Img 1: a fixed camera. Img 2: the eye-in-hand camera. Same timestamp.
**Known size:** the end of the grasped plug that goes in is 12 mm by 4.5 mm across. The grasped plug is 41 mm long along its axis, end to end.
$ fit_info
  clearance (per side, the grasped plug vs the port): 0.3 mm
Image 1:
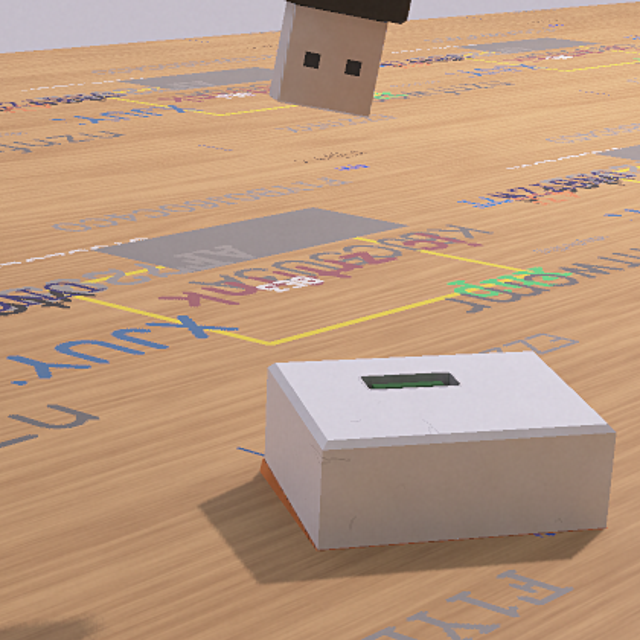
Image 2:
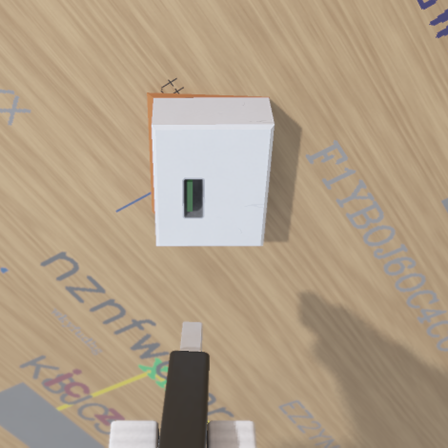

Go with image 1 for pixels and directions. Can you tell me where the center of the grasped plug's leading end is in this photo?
[318, 107]

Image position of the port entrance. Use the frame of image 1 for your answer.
[410, 381]

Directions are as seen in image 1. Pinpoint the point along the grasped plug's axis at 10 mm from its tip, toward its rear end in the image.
[334, 26]

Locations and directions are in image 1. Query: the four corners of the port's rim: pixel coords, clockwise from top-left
[359, 376], [449, 372], [461, 385], [370, 390]

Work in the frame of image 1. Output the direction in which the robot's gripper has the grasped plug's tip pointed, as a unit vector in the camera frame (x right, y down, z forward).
[-0.21, 0.94, 0.27]

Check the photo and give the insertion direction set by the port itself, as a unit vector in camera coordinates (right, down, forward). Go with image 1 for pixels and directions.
[-0.07, 0.92, 0.38]

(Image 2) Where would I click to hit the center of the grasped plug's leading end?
[192, 342]

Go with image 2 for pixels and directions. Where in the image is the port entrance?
[193, 198]

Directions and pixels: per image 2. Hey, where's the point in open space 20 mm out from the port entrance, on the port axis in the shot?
[194, 249]

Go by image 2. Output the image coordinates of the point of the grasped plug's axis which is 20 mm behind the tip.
[187, 405]

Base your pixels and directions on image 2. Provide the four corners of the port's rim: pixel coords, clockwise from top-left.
[183, 179], [203, 178], [202, 217], [183, 217]

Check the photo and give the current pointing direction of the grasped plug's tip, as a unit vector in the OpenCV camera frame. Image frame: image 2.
[0.07, -0.48, 0.88]

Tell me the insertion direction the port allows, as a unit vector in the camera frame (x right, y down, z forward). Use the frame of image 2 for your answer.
[0.00, -0.62, 0.78]

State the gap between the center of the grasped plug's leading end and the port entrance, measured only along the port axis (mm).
36.5 mm

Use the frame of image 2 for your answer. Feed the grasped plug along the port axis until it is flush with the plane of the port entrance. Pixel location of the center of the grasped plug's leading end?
[191, 239]

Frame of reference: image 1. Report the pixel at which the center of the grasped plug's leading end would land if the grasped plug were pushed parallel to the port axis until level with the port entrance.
[307, 384]

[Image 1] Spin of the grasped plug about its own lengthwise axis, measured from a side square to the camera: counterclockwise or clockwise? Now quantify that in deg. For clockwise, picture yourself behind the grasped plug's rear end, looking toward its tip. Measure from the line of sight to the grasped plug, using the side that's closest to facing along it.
Counterclockwise, 16°

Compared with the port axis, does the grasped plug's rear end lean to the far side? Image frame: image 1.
Yes

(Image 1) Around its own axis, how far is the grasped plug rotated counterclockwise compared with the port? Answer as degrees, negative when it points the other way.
0

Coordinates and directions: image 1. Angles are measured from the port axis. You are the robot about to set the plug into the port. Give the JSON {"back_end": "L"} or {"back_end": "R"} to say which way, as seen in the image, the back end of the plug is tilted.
{"back_end": "R"}

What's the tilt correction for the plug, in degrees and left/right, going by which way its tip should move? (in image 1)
9° right

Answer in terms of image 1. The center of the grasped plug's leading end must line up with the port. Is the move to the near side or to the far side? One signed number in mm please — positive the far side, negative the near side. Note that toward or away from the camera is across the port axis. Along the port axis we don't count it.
3.4

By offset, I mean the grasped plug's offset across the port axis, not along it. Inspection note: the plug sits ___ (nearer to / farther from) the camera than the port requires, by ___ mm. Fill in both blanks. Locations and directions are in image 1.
Nearer to, 3.4 mm

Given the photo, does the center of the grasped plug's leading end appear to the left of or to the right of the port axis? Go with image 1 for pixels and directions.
Left

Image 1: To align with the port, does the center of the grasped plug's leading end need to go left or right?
Right

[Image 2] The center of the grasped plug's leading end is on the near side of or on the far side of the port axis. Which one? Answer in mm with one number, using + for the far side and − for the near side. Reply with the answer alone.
13.9

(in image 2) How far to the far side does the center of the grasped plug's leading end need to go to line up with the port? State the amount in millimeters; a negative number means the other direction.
-13.9
